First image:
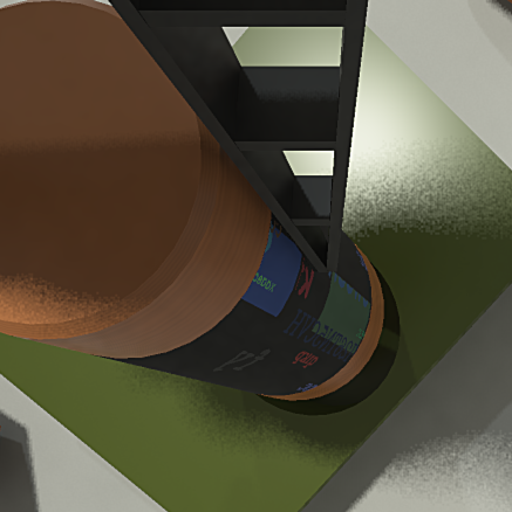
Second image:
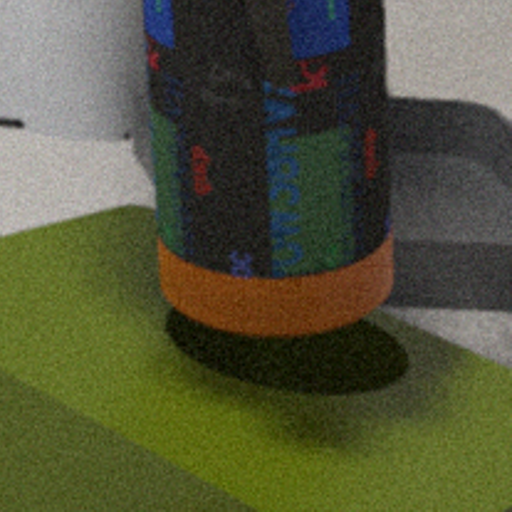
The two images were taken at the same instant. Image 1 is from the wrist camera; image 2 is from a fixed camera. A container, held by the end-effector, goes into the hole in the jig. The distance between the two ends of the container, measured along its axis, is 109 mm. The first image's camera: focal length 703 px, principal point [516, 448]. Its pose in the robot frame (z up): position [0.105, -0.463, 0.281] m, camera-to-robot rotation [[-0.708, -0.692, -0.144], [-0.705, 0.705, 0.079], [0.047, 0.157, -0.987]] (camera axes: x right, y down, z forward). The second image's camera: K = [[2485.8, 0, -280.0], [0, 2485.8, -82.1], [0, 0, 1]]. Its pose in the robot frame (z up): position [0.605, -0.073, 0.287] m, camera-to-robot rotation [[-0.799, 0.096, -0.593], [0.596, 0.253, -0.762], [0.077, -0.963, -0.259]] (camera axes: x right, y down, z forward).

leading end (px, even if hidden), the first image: [298, 312]
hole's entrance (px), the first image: [310, 327]
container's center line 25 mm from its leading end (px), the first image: [264, 293]
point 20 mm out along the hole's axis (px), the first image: [294, 326]
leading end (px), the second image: [275, 284]
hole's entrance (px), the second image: [285, 341]
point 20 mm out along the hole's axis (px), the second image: [297, 264]
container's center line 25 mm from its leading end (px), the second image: [271, 191]
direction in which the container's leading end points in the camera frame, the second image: [0.12, 0.94, 0.33]
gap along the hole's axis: 14.3 mm
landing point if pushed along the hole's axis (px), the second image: [267, 339]
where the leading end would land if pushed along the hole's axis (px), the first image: [309, 314]
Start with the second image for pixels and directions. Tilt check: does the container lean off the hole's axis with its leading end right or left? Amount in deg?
9 degrees right
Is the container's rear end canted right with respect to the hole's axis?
no
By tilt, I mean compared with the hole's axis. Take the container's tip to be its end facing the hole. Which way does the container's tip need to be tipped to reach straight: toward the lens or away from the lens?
Toward the lens, by 7°.
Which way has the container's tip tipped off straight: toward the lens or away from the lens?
Away from the lens, by 7°.
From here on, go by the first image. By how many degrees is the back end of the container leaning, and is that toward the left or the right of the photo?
6°, toward the left.
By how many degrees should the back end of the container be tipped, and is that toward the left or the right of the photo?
6°, toward the right.
